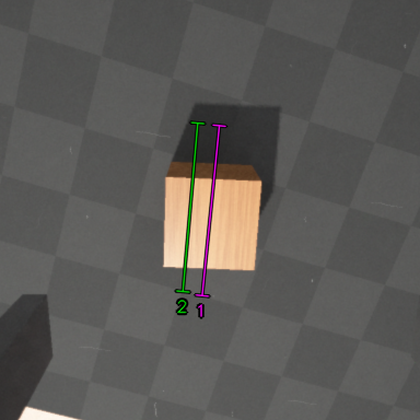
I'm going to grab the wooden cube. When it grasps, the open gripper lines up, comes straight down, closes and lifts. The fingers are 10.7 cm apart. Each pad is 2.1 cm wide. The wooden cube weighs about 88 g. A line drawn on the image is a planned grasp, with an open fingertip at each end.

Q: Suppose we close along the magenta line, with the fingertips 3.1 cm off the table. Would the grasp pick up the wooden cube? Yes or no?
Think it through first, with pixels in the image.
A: Open fingertips: [202, 295] and [219, 125]
Way in: clear.
The fingers overlap it by 2.1 cm from their tips.
Width at the pads: 5.3 cm
Once gripped, the pads press on it head-on.
Weight: about 88 g
Center of mass: [210, 213], 0.0 cm horizontally from the middle of where it's gripped
The pads can hold that.
Answer: Yes
